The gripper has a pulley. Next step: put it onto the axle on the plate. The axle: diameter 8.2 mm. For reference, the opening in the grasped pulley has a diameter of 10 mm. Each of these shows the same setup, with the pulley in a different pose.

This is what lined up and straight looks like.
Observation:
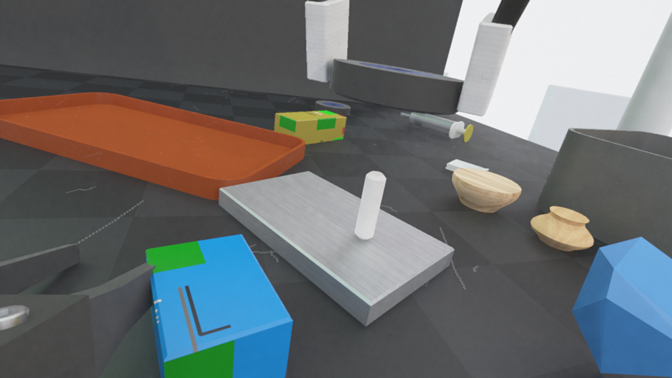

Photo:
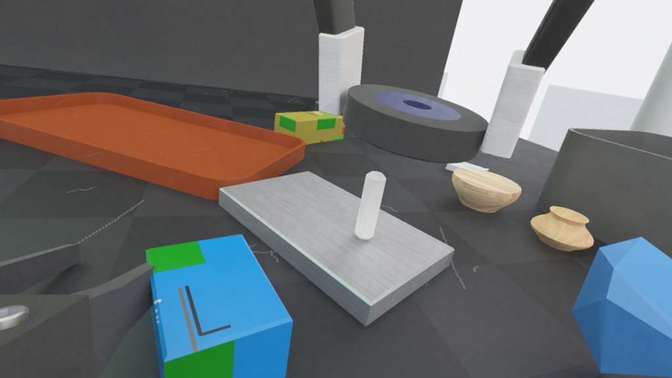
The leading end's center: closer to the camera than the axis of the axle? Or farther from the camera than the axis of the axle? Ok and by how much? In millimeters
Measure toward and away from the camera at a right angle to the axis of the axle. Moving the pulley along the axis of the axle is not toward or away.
Closer, 9.2 mm
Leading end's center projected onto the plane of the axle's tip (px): (395, 185)

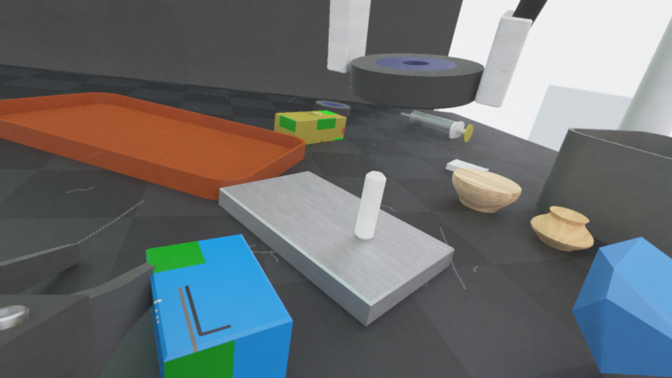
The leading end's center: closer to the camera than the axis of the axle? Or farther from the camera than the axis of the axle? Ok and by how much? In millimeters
Farther, 7.8 mm
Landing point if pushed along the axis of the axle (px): (393, 170)
